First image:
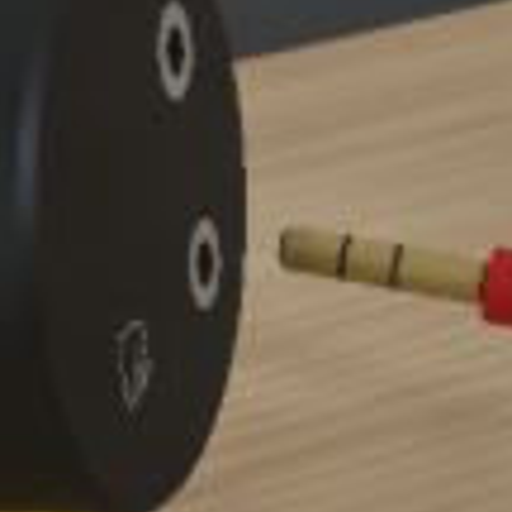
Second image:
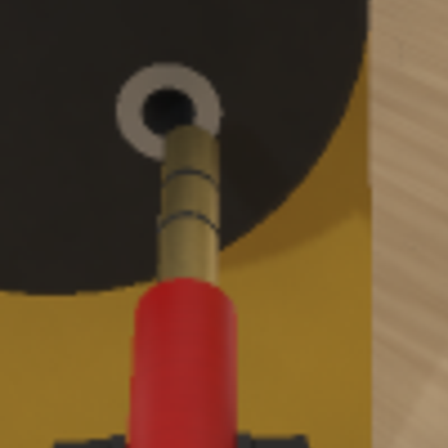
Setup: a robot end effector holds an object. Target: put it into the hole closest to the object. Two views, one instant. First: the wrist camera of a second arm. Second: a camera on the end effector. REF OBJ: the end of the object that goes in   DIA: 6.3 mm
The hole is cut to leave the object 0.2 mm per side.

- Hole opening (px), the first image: [204, 263]
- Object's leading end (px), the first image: [282, 246]
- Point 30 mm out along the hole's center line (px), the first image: [409, 266]
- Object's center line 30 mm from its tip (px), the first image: [489, 283]
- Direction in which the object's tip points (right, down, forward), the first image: [-0.96, -0.20, 0.21]
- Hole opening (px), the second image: [168, 113]
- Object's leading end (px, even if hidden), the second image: [190, 142]
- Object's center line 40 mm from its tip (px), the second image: [183, 383]
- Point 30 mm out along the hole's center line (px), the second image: [158, 235]
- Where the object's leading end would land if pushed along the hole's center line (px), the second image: [193, 101]
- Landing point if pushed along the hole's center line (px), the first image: [210, 246]

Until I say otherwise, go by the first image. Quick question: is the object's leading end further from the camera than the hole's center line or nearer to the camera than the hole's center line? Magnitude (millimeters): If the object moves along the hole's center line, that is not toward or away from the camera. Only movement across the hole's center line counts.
Further, 2.3 mm

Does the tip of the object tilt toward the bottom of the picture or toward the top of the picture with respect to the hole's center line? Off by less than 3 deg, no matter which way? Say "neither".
Up

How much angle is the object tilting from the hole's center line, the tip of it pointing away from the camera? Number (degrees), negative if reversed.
-4

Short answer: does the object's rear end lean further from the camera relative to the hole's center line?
Yes

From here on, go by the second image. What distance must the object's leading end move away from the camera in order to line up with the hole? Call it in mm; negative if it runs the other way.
1.8

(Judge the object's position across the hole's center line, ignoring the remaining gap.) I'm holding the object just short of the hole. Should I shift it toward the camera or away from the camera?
I should shift it away from the camera.
